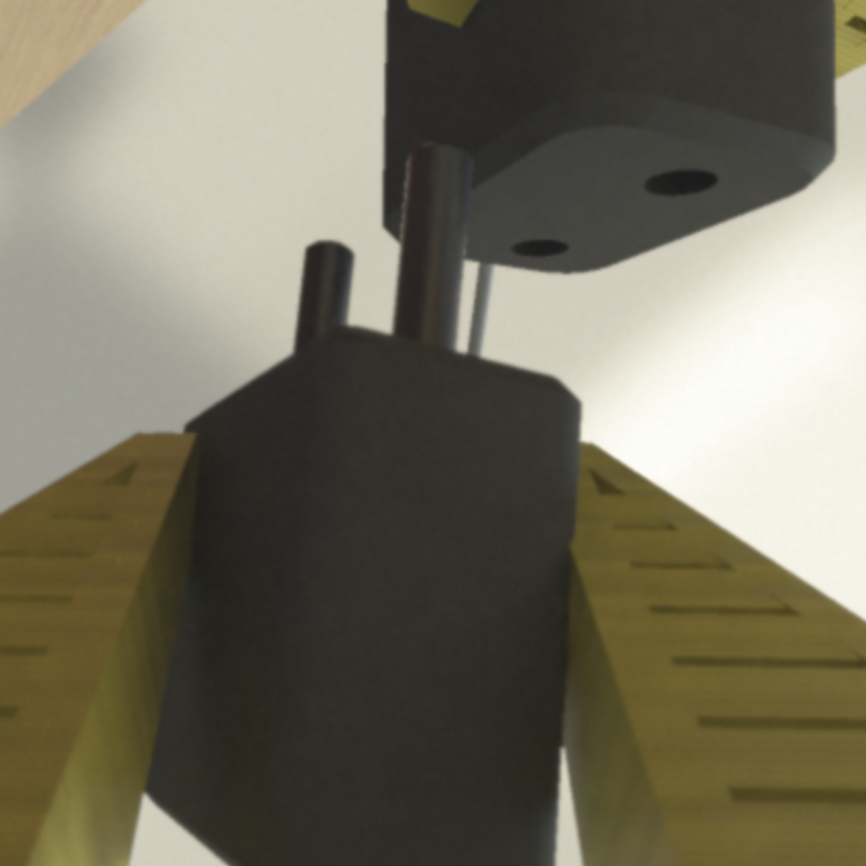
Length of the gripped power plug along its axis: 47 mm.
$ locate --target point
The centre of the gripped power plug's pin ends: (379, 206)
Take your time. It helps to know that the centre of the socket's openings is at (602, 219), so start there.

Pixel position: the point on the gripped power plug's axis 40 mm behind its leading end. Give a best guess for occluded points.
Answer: (323, 742)
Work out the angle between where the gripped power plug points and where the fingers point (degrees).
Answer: 45°
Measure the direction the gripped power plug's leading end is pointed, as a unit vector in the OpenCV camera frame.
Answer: [0.10, -0.98, 0.18]
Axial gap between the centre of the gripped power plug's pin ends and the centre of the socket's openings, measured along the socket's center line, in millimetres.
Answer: 2.1 mm
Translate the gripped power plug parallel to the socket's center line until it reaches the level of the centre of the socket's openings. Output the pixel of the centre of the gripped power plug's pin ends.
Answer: (380, 179)
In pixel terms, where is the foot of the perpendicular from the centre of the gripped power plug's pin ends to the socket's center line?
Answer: (602, 243)
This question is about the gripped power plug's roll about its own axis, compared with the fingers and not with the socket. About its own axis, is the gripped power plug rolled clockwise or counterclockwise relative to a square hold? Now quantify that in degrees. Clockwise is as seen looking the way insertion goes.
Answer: Clockwise, 25°
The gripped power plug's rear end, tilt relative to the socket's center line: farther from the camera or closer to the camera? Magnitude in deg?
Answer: Closer, 8°
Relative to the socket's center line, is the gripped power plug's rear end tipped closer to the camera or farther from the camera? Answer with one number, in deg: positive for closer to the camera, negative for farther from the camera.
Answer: +8
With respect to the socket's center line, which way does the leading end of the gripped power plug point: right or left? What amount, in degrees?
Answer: Right, 4°
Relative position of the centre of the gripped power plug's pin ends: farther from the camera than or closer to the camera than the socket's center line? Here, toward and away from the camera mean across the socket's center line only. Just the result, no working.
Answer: Closer
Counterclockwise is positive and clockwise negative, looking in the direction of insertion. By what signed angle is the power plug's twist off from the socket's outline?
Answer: -2°
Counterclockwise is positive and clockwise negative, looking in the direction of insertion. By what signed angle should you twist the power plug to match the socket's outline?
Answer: +2°
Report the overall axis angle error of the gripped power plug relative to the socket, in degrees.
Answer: 8°
